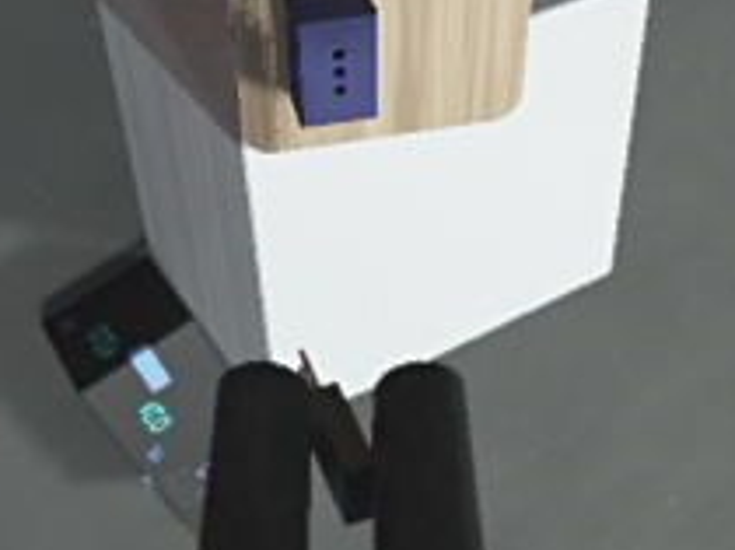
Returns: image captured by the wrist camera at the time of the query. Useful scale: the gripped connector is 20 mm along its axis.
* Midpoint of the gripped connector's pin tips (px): (301, 367)
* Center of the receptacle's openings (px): (339, 72)
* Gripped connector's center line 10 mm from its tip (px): (330, 429)
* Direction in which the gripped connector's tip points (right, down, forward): [-0.34, -0.57, 0.75]
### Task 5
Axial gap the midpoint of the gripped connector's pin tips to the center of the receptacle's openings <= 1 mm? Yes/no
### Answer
No
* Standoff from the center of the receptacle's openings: 26.8 mm
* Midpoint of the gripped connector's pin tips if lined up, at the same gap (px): (396, 198)
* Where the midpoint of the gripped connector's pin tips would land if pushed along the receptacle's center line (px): (262, 227)
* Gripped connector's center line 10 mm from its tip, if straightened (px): (319, 432)
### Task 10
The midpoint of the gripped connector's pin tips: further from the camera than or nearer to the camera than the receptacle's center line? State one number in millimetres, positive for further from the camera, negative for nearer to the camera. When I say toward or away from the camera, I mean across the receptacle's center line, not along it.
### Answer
+18.8
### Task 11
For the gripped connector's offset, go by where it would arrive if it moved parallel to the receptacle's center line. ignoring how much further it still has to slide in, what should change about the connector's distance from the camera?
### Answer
make it closer
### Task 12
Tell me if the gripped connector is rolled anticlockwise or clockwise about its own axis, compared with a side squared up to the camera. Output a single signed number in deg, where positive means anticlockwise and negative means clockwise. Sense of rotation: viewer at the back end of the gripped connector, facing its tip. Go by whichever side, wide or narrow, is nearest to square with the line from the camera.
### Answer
-16
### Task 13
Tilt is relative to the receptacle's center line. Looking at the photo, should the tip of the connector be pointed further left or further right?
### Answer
It should be pointed further right.
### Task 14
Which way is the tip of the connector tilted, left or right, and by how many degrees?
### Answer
Left, 7 degrees
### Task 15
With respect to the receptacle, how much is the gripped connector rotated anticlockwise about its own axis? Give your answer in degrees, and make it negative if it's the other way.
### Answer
-1
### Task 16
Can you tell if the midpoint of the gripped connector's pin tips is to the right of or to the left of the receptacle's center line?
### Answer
Left
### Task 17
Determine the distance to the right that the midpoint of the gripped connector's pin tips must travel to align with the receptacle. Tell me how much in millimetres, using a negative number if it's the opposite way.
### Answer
+15.9
